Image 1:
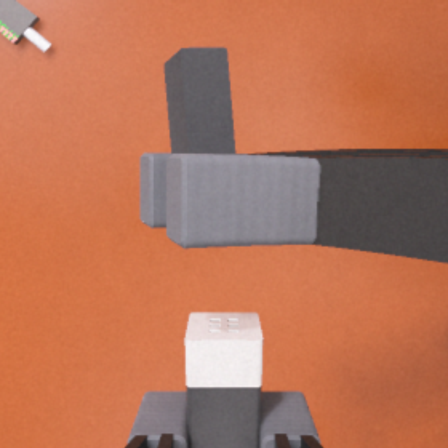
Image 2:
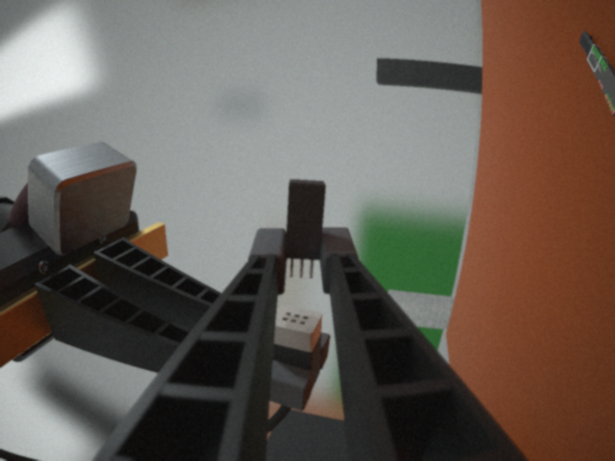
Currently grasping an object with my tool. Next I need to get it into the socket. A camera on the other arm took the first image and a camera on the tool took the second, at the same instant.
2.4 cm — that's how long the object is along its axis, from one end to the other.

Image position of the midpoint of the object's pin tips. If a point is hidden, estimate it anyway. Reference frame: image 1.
(209, 233)

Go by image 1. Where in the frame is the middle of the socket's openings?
(224, 325)

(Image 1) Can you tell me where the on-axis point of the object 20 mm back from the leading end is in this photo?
(196, 86)

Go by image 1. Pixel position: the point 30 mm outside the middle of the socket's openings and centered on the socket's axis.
(224, 103)

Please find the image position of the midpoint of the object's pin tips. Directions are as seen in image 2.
(301, 275)

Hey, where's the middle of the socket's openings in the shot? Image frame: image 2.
(295, 318)

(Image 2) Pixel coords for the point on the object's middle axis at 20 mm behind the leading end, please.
(306, 199)

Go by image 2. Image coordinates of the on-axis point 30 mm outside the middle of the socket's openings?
(294, 213)

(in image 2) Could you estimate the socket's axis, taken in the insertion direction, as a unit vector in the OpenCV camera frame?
[-0.01, 0.94, 0.35]

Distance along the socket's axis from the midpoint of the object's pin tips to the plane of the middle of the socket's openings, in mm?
12.6 mm

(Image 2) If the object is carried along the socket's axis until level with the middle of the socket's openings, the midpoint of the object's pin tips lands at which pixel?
(301, 314)

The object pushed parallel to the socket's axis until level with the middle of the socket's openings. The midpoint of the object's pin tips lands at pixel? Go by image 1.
(209, 323)

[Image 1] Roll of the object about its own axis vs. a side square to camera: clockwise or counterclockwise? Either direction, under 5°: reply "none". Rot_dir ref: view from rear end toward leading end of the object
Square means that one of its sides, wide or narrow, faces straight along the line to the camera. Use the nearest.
Counterclockwise

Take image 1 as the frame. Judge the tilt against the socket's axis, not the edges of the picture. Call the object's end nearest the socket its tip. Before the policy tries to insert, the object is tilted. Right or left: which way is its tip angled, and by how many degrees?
Right, 4 degrees

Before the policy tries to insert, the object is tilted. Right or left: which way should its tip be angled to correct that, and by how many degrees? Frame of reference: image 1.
Left, 4 degrees

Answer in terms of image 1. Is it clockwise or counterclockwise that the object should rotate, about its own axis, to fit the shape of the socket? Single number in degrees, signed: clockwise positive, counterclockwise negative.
20

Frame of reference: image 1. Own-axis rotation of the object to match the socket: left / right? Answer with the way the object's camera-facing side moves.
Left

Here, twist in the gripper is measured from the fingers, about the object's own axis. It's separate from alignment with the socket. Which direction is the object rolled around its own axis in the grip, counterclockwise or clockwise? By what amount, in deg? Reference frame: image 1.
0°

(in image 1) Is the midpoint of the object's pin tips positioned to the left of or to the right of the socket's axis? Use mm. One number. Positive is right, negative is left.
-2.0

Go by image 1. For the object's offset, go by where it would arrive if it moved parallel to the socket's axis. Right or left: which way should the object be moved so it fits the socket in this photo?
right

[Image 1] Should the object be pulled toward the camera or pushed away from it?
pulled

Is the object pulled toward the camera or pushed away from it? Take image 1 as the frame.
pushed

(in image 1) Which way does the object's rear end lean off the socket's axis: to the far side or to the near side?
Far side

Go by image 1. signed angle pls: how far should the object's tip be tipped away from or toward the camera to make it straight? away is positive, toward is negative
+2°

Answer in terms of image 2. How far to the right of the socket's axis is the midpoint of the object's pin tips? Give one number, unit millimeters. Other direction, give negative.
1.5

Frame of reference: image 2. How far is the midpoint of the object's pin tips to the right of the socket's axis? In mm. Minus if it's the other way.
1.5
